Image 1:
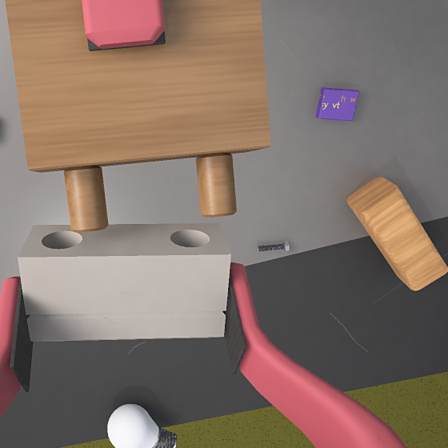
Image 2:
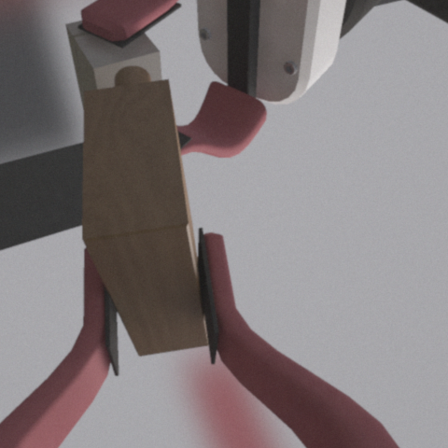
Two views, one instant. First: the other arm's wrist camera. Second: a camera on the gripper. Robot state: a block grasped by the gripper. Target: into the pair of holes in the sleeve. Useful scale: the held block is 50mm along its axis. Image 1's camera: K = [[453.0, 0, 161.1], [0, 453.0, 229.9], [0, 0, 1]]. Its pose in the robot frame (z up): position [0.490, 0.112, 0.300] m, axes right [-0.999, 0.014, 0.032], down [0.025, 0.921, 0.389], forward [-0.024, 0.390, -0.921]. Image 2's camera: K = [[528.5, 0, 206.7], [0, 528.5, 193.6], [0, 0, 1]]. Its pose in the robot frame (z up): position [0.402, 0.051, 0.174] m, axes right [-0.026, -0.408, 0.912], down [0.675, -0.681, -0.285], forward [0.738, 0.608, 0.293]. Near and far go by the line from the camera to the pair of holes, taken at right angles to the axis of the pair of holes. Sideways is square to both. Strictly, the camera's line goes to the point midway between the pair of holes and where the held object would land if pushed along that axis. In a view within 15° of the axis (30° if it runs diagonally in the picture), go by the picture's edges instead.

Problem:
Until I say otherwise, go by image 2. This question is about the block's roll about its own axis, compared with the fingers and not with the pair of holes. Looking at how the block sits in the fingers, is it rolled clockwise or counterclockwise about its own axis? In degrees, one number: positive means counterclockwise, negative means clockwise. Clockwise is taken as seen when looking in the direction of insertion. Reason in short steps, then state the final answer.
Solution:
Across its leading end, its midline runs from (127,127) to (159,122)
Square in the fingers, that would run from (127,125) to (159,123)
So it's rolled about 6° counterclockwise
=> 6

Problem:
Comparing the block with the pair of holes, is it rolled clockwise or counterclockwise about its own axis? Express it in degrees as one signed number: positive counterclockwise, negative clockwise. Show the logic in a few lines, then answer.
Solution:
Across its leading end, its midline runs from (127,127) to (159,122)
Matched to the pair of holes, that would run from (127,125) to (159,123)
So it's rolled about 6° counterclockwise
=> 6

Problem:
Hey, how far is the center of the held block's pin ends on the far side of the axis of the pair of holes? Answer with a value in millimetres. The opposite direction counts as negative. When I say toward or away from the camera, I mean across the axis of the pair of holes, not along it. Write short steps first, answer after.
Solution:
Image 2: leading end at (143,124), pair of holes at (136,135)
Image 1: leading end at (155,222), pair of holes at (126,238)
Let g be the gap along the axis, d the offset away from image 2's camera, and s the offset to the right in image 2
s ≈ 3.0 mm
In image 2 it looks -1.5 mm out along the axis: 0.68 g + 0.73 d - 0.01 s = -1.5
In image 1 it looks 3.6 mm out along the axis: 0.89 g - 0.14 d - 0.43 s = 3.6
Solving: g = 4.5 mm, d = -6.2 mm
=> -6.2
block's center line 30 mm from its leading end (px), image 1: (141,88)
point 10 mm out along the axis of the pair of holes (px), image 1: (125,199)
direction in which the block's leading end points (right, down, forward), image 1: [0.10, 0.99, 0.12]
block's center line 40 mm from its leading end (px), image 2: (155,261)
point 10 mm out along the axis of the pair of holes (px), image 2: (151,158)
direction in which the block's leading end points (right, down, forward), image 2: [-0.13, -0.78, 0.61]
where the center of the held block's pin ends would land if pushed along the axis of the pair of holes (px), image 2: (136,114)
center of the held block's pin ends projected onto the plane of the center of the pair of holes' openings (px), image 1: (155,239)
